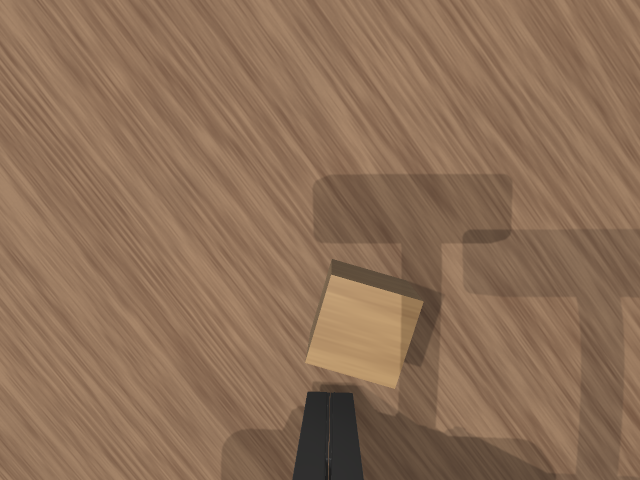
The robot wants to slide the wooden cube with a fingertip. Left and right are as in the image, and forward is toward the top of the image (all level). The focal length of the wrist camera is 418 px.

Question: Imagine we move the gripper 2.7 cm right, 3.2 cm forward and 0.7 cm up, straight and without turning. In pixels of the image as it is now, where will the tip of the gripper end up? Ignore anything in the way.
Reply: (404, 340)

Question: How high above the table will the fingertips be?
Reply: 1.6 cm

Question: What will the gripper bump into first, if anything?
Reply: The wooden cube

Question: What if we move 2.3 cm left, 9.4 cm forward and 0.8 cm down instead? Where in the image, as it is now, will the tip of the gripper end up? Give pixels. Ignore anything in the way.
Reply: (271, 170)
